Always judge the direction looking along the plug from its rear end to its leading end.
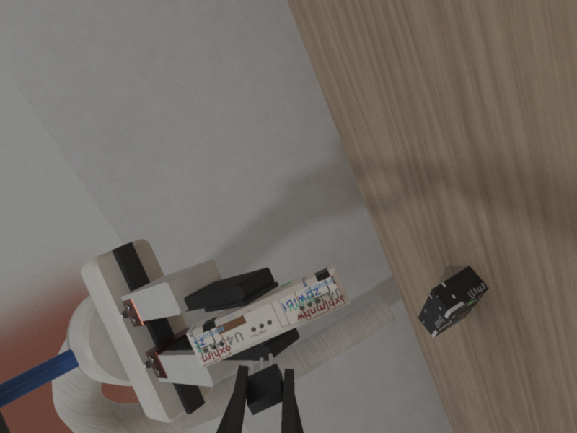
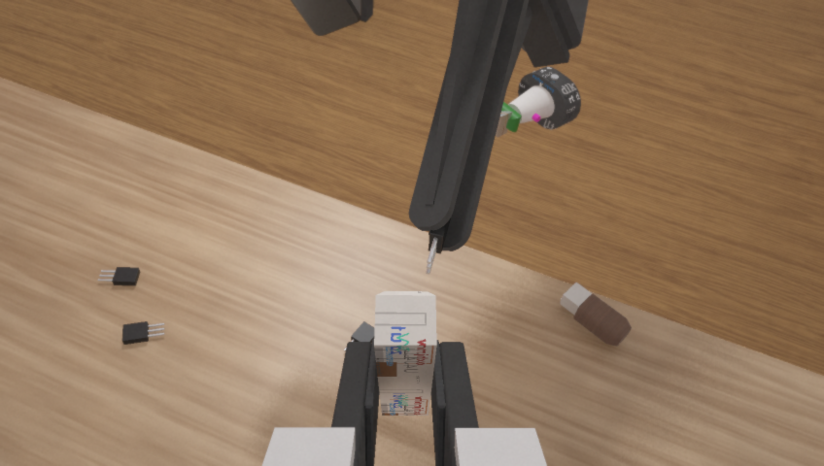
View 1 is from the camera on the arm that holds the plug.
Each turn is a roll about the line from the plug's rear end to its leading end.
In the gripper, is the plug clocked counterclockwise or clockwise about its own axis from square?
Counterclockwise
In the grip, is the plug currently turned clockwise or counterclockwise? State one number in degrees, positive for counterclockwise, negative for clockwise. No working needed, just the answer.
28
